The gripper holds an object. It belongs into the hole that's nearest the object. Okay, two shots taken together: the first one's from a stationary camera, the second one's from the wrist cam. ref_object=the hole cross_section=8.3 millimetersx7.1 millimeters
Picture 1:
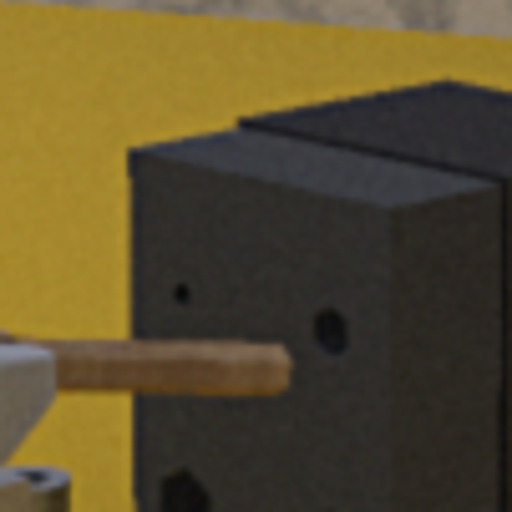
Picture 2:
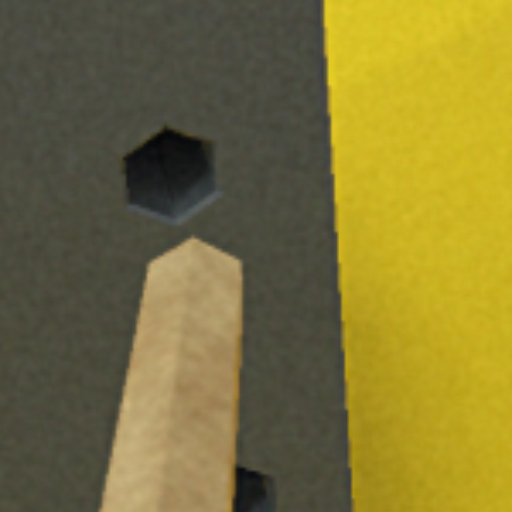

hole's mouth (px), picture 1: [329, 332]
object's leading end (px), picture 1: [278, 369]
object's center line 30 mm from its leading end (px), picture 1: [104, 366]
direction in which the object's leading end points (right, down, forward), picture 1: [0.74, 0.03, 0.67]
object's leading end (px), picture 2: [196, 284]
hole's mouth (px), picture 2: [171, 176]
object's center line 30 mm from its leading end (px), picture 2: [172, 478]
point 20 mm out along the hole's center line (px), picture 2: [209, 307]
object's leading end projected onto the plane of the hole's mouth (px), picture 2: [177, 217]
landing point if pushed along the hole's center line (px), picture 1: [330, 357]

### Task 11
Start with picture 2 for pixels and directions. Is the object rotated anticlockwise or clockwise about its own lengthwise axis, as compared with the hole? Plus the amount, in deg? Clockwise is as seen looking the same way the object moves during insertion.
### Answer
clockwise, 3 degrees

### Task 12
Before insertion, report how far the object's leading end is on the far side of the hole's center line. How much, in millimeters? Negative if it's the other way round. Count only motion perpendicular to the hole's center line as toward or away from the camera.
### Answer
+4

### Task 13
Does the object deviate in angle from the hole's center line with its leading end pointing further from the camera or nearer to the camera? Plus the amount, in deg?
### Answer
further, 11 degrees

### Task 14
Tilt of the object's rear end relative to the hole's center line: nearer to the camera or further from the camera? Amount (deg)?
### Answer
nearer, 11 degrees

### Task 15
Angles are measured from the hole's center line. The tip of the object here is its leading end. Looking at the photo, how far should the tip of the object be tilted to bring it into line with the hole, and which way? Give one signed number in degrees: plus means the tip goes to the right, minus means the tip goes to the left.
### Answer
-8°

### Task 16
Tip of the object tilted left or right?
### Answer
Right

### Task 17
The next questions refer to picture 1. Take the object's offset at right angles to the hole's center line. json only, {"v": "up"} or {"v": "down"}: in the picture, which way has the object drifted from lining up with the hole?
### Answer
{"v": "down"}
